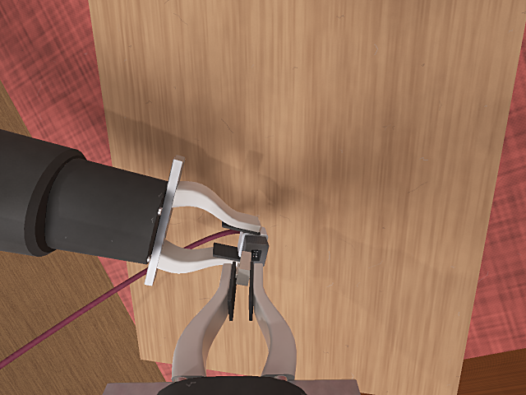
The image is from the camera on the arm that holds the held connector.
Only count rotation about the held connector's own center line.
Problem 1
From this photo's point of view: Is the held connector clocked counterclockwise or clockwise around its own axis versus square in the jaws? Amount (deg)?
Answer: Clockwise, 11 deg

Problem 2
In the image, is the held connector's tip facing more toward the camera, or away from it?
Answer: Away
